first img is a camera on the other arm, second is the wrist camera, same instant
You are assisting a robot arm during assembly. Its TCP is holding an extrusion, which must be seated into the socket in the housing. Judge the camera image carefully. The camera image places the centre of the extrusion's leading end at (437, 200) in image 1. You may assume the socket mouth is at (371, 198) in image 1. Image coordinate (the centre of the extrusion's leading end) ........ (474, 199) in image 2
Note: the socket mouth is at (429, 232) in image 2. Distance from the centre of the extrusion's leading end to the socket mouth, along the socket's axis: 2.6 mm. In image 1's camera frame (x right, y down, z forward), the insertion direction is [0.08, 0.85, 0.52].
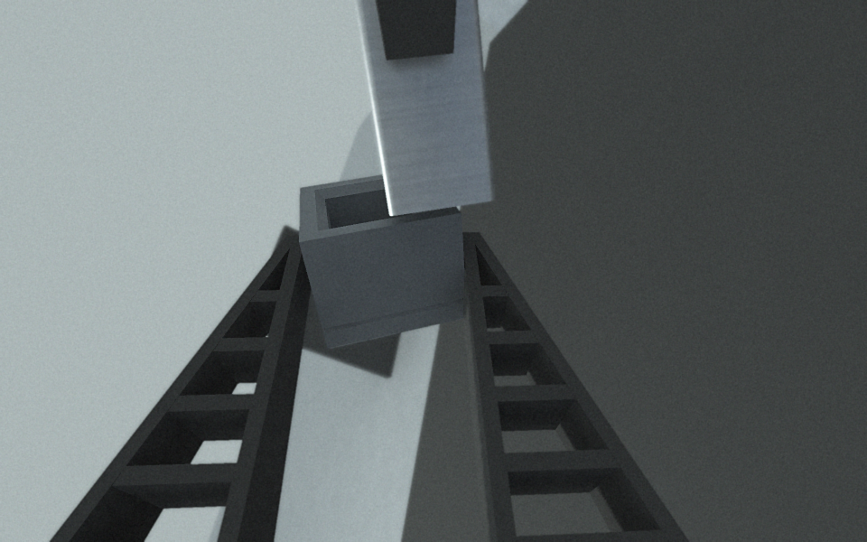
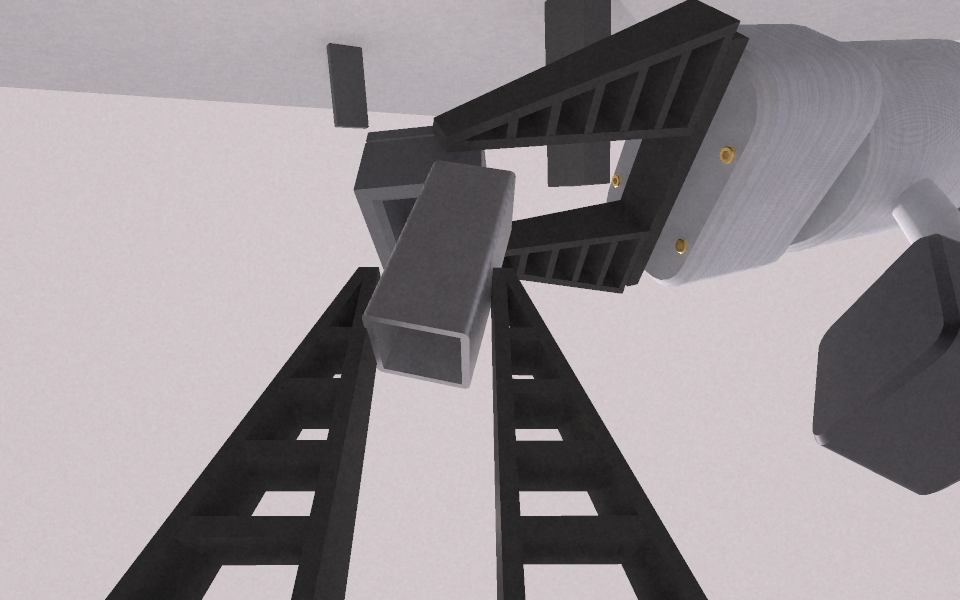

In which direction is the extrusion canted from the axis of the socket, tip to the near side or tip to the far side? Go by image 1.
Near side

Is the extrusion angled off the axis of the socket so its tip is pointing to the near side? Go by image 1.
Yes

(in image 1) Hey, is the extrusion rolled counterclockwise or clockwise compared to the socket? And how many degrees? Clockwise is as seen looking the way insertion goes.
7 degrees clockwise

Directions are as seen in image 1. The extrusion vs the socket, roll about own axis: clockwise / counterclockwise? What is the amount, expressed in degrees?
7 degrees clockwise

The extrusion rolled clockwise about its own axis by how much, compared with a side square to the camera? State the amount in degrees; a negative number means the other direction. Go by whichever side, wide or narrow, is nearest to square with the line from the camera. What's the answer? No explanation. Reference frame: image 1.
-5

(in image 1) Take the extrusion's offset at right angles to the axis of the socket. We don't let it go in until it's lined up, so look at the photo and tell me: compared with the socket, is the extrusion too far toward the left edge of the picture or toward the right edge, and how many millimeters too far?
Toward the right edge, 13.9 mm

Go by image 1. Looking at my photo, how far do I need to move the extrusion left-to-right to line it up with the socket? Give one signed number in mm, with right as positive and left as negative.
-13.9 mm

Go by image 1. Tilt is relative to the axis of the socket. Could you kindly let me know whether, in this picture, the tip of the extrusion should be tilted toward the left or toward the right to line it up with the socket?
The tip should be tilted toward the left.

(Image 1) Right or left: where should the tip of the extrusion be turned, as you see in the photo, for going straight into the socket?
left

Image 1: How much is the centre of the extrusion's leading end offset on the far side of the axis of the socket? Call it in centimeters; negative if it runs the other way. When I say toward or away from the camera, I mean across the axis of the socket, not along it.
-1.19

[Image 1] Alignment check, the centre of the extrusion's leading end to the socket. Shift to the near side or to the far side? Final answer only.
Far side
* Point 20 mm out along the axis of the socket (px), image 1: (357, 106)
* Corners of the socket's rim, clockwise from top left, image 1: (323, 191), (408, 177), (427, 207), (327, 225)
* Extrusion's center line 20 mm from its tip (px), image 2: (454, 255)
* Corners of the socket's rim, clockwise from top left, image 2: (381, 205), (462, 198), (472, 256), (400, 262)
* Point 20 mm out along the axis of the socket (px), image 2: (424, 287)
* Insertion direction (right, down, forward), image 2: [-0.01, -0.77, 0.64]
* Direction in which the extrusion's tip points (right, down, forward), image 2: [0.22, -0.77, 0.61]
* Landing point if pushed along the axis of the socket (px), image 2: (474, 192)
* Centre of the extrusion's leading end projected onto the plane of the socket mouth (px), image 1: (438, 212)
